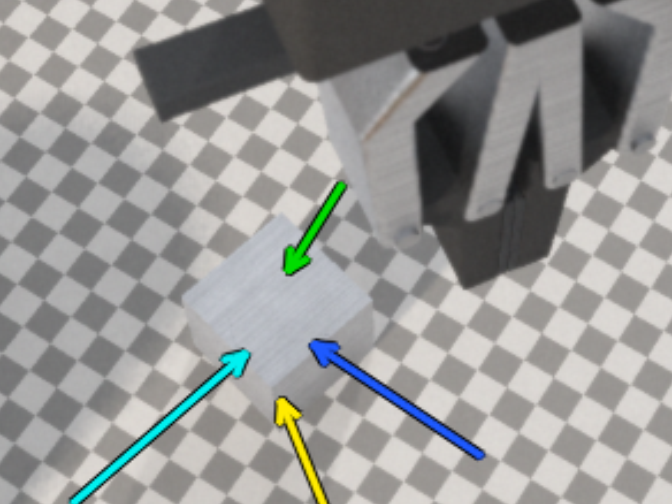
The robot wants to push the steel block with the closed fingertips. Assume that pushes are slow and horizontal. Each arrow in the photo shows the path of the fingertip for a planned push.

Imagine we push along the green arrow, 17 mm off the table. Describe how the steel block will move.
It slides, and turns counterclockwise by about 15° (seen from above).
